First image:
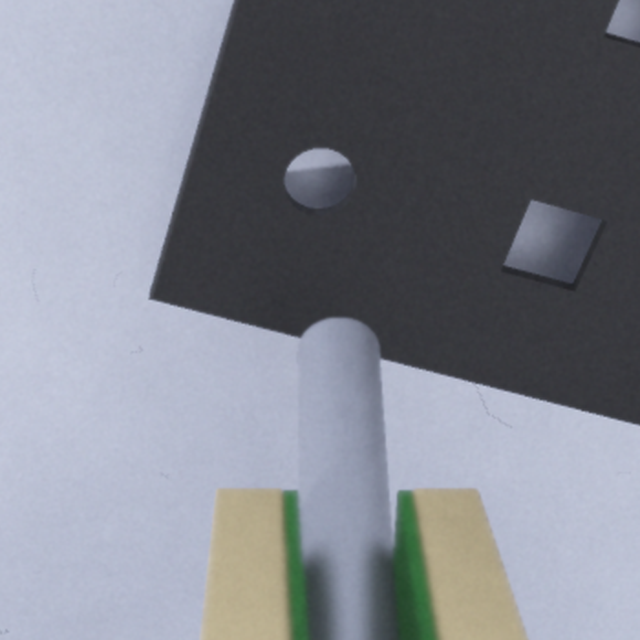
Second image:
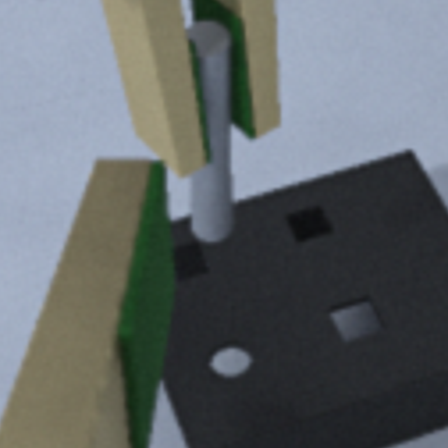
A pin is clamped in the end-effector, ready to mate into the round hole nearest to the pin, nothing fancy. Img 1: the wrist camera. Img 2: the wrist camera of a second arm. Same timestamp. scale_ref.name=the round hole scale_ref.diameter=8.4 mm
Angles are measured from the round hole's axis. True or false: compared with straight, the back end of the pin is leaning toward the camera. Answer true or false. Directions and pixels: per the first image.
false
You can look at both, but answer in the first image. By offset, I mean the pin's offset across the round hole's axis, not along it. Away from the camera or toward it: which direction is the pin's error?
Toward the camera.
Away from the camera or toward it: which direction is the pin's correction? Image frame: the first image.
Away from the camera.
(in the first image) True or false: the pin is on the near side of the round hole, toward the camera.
True
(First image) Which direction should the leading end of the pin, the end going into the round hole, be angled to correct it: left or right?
left
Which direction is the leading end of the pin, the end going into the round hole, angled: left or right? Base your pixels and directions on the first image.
right
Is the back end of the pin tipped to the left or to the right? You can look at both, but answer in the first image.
left
